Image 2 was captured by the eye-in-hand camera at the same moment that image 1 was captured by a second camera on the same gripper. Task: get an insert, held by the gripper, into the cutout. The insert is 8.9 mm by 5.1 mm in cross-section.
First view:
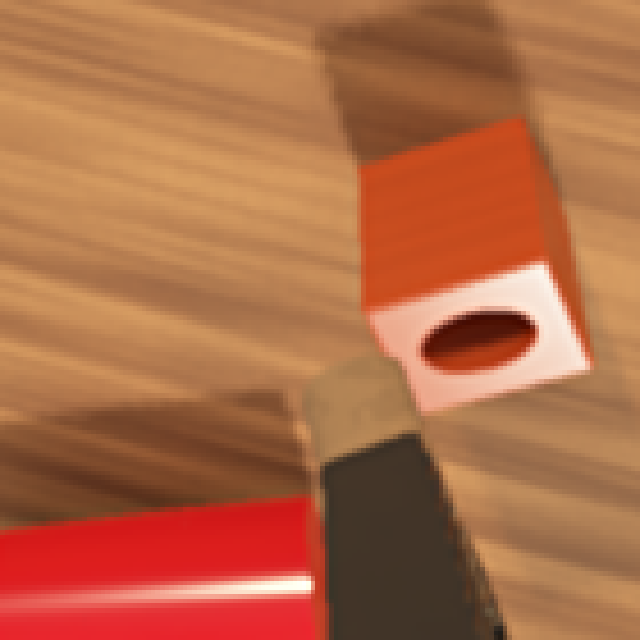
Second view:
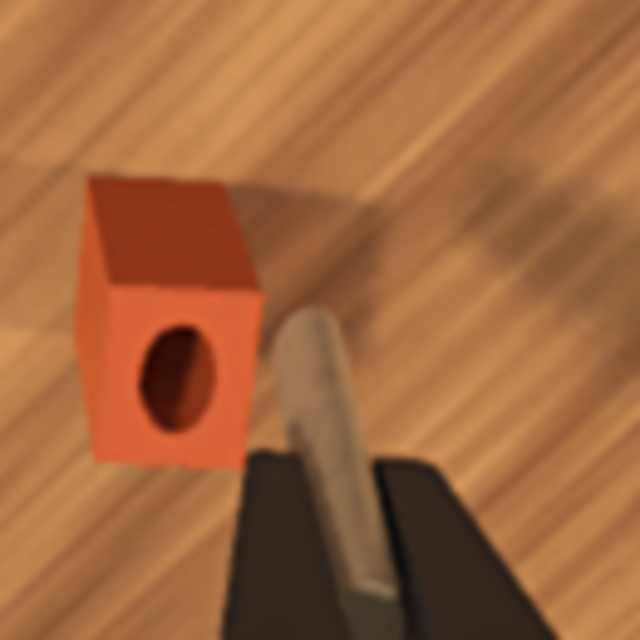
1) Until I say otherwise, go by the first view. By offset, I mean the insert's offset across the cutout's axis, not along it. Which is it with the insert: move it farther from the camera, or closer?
Move it farther from the camera, 4.7 mm.
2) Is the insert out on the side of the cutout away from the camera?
No
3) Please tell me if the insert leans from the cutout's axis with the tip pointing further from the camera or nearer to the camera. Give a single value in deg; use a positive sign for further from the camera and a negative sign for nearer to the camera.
+1
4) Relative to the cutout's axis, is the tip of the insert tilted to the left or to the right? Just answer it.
left
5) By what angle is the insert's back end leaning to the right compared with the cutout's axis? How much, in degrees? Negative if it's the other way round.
+10
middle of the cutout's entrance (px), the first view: (478, 341)
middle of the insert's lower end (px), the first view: (351, 382)
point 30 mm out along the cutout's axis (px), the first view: (506, 592)
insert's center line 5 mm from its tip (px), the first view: (363, 420)
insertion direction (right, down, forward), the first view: [0.17, -0.48, 0.86]
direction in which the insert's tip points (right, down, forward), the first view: [-0.01, -0.44, 0.90]
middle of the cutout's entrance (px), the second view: (177, 380)
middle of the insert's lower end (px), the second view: (306, 351)
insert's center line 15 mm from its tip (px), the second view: (333, 484)
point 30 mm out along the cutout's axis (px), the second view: (230, 588)
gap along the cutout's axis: 10.9 mm
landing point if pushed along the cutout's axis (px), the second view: (282, 288)
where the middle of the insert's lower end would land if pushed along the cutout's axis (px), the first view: (349, 302)
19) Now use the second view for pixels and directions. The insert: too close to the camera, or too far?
Too close
